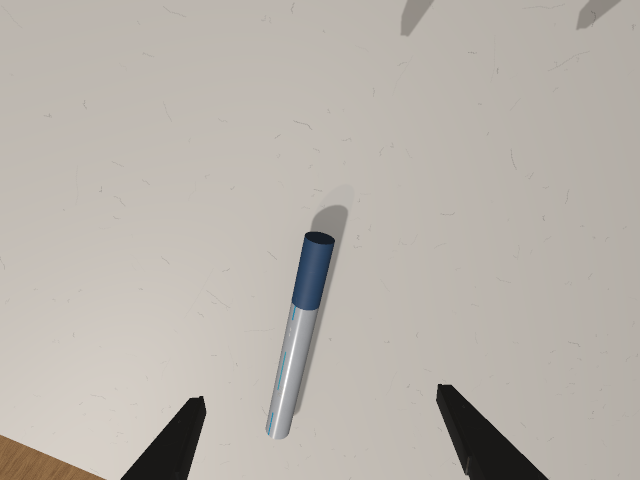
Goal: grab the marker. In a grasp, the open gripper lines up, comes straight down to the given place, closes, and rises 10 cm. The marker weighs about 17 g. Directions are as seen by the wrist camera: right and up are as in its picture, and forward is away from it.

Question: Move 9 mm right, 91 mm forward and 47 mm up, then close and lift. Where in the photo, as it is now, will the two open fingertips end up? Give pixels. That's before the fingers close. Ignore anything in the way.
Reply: (272, 243) and (401, 237)

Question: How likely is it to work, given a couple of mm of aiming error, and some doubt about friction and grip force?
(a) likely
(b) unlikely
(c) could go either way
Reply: c

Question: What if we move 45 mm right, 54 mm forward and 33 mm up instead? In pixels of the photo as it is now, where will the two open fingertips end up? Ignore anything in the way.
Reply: (344, 274) and (502, 267)
